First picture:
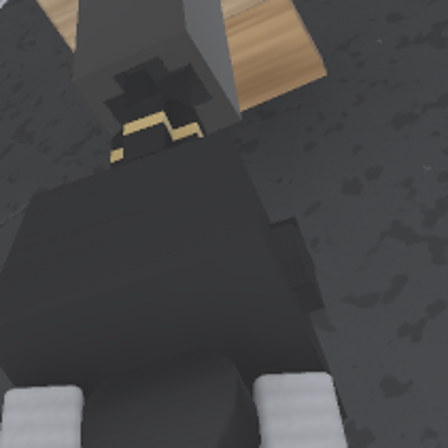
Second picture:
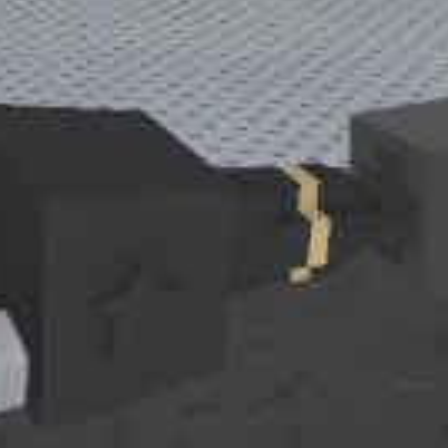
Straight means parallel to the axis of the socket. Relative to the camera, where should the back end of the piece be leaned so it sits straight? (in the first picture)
Away from the camera
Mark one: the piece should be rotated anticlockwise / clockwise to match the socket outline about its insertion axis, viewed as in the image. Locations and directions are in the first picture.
anticlockwise
